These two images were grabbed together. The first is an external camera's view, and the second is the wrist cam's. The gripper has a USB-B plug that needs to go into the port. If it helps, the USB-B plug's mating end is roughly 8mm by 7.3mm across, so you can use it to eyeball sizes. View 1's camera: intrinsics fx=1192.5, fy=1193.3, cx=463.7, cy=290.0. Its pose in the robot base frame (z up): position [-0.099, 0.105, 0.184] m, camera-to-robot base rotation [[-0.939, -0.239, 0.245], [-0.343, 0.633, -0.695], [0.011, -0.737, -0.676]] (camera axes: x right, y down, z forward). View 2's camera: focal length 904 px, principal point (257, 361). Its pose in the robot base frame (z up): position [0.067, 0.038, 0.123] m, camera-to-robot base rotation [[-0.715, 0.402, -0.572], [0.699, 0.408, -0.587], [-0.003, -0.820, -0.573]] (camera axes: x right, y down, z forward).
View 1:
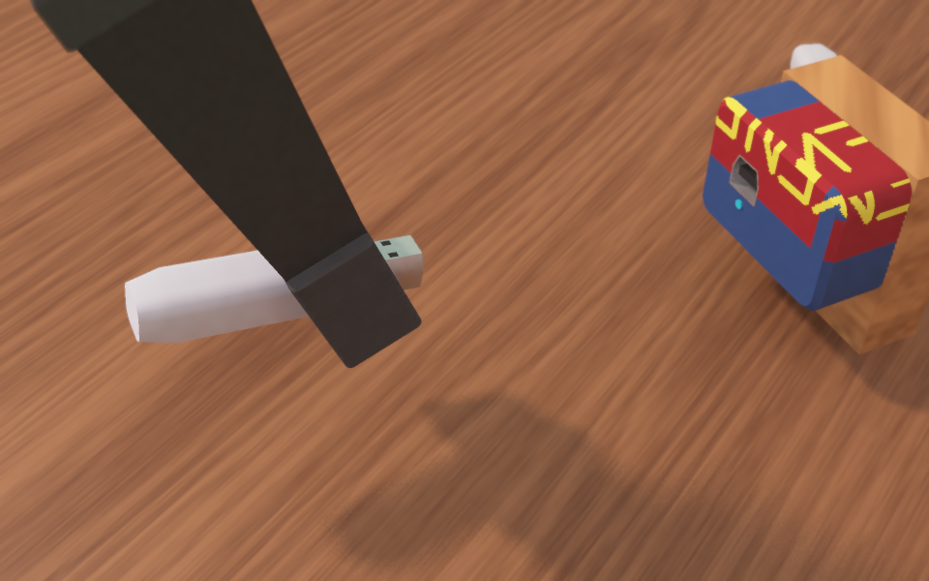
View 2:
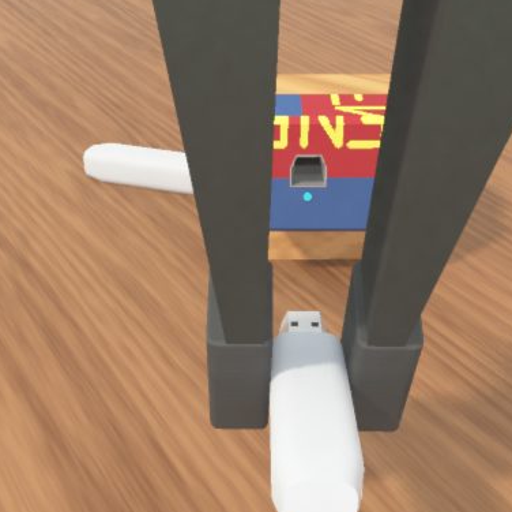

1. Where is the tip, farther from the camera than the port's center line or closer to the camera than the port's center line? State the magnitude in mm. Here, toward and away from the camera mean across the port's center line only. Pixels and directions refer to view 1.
Farther, 2 mm
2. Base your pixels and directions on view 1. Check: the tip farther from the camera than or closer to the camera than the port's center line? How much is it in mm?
Farther, 2 mm
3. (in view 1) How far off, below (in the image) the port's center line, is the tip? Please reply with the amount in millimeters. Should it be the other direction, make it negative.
-4
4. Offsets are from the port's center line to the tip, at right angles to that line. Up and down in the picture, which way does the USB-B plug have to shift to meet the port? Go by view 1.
Down
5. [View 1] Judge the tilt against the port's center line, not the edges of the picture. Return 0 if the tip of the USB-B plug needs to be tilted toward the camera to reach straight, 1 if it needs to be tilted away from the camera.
0
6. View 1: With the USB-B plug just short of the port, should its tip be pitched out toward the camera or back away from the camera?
Out toward the camera
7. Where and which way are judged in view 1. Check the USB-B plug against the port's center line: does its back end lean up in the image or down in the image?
Up
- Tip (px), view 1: (415, 258)
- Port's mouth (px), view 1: (745, 178)
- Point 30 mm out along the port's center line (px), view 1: (621, 217)
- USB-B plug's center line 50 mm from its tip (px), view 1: (151, 308)
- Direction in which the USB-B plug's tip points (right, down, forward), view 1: [0.89, -0.18, 0.41]
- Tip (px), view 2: (302, 329)
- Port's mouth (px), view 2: (308, 171)
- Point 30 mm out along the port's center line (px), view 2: (314, 226)
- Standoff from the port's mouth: 73 mm
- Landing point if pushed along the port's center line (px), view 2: (290, 167)
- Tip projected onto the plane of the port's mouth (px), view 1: (733, 162)
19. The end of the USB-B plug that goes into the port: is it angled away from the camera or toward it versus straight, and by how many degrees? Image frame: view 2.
Away from the camera, 7.7°
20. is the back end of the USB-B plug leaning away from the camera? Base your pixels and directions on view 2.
no
